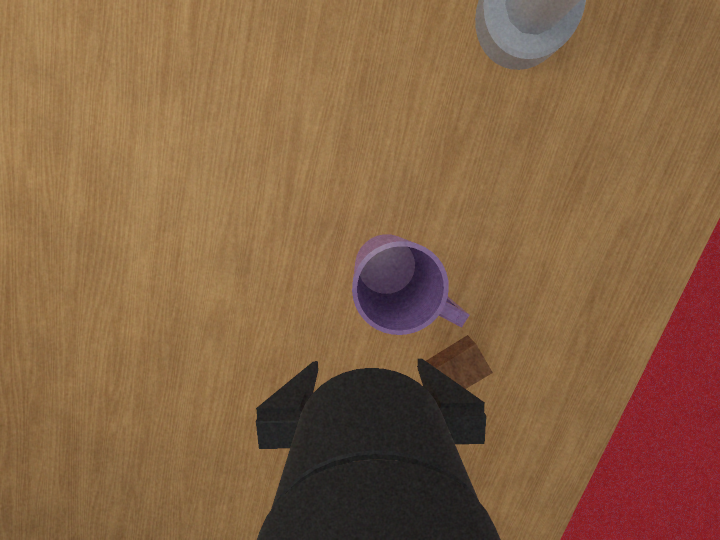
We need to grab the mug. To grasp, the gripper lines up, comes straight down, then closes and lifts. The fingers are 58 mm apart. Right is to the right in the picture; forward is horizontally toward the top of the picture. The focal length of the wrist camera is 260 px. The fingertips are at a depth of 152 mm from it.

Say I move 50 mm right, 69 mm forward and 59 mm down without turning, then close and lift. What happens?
A finger hits the mug on the way in.
